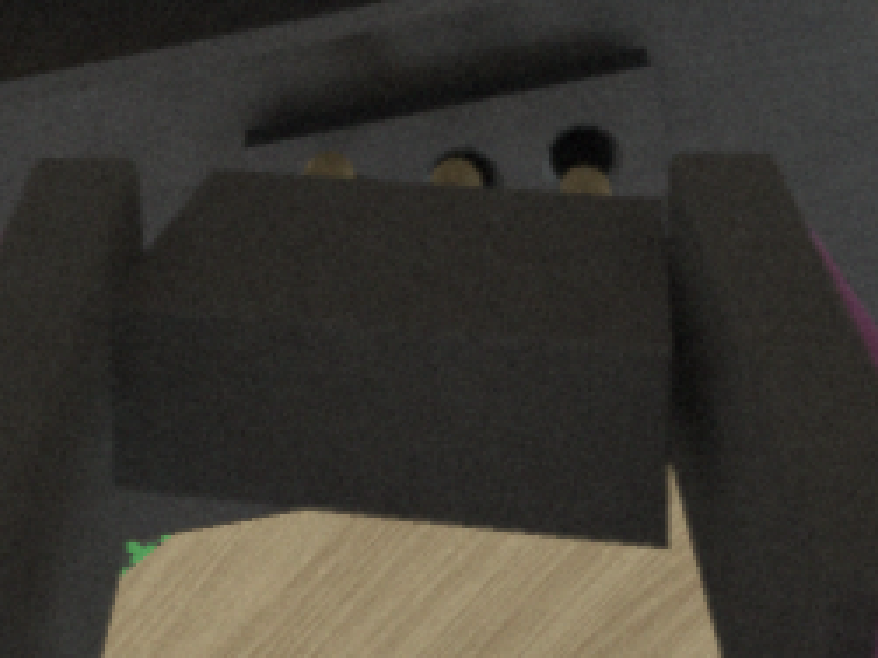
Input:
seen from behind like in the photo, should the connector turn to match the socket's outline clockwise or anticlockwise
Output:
anticlockwise
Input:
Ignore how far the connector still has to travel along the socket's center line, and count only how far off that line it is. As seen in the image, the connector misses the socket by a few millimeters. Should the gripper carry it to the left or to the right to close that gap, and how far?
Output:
To the right, 1 mm
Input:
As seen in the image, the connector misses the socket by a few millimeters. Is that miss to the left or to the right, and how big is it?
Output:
To the left, 1 mm
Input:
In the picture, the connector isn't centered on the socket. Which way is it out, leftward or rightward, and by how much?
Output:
Leftward, 1 mm
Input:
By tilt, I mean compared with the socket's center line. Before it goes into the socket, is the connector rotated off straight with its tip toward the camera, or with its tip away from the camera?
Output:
It's rotated with its tip away from the camera.
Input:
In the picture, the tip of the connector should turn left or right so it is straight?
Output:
left
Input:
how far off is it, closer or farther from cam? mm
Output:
closer, 4 mm
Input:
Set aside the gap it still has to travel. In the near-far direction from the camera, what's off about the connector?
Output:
It's too near the camera.
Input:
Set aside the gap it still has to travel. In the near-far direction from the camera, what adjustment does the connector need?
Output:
Move it farther from the camera.
